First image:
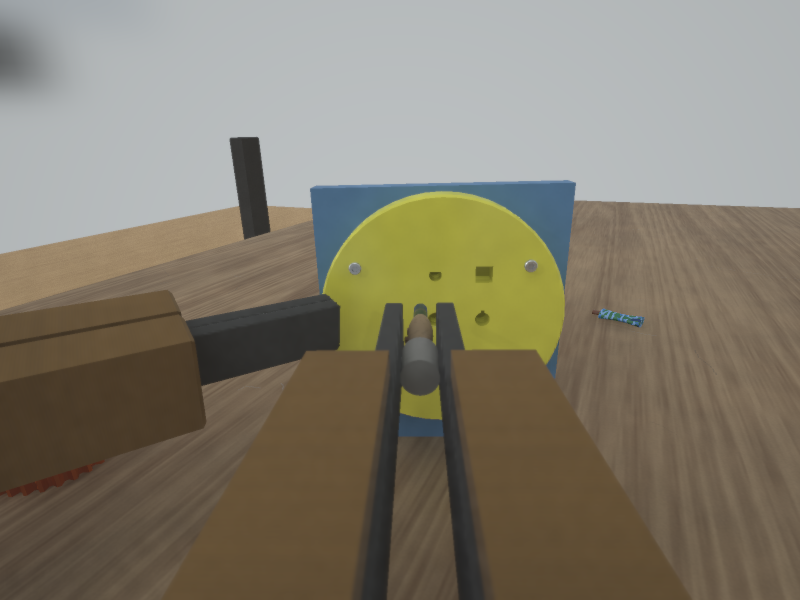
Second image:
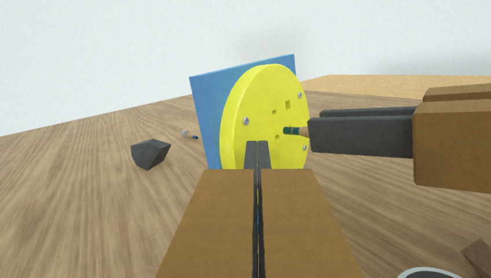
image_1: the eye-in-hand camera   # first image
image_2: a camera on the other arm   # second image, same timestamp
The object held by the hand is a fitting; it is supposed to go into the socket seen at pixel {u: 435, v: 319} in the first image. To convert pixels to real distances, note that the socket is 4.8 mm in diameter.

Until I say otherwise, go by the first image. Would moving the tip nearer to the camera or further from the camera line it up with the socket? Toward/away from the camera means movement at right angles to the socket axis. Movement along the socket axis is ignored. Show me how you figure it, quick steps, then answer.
The first image: tip at [420, 309], socket at [435, 319]
The second image: tip at [284, 130], socket at [277, 138]
Let g be the gap along the axis, d the offset away from the first image's camera, and s the offset to the right in the first image
s ≈ -4.7 mm
In the first image it looks -3.7 mm out along the axis: 0.39 g + 0.92 d + 0.04 s = -3.7
In the second image it looks 3.6 mm out along the axis: 0.85 g + 0.23 d + 0.47 s = 3.6
Solving: g = 8.9 mm, d = -7.6 mm
So: further

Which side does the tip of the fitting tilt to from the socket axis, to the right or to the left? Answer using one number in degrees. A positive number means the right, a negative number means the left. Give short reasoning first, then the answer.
Tip at [420, 309]
30 mm back along its center line: [420, 350]
If it were straight, that would be at [421, 351]
The difference has a component of 0.9 px to the left
At about 3.87 px/mm, that's 0.9 / 3.87 = 0.2 mm
Its tail end leans asin(0.2 / 30) = 0° that way
So: 0

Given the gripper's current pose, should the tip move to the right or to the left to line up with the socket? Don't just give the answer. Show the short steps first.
Tip at [420, 309], socket at [435, 319]
Gap along the axis ≈ 8.8 mm
Pushed straight in, it lands at [420, 299]
Its miss has a component of 13.7 px to the left
Scale that way ≈ 2.93 px/mm
Offset = 13.7 / 2.93 = 4.7 mm
So: right

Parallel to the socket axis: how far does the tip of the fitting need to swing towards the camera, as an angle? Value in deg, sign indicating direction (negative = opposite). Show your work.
If it were straight, the fitting would be seen about 21° from end-on
It's seen about 20° from end-on
Its tail end leans 21 - 20 = 1° nearer to the camera, so its tip points further from the camera
So: 1
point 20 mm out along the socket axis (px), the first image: [437, 345]
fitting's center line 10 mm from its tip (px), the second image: [301, 131]
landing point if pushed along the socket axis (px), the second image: [271, 129]
